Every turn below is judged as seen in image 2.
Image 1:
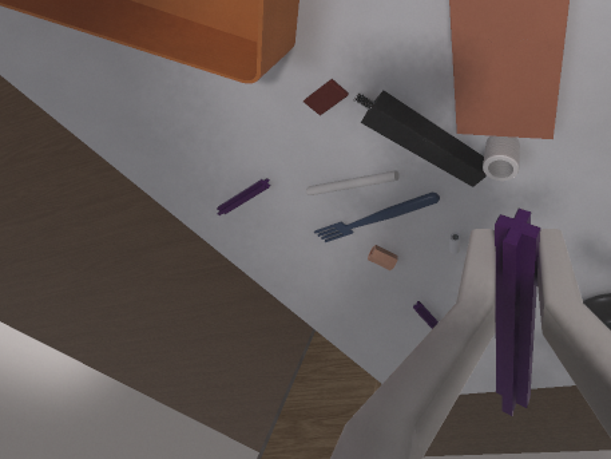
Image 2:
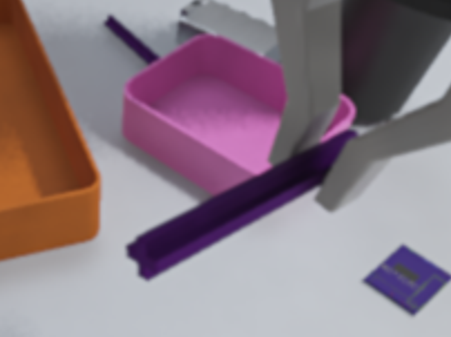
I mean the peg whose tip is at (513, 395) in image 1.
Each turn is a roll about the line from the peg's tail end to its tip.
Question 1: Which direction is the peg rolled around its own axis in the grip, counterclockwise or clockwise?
counterclockwise

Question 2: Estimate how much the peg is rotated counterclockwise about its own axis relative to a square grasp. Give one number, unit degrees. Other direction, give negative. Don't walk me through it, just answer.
23
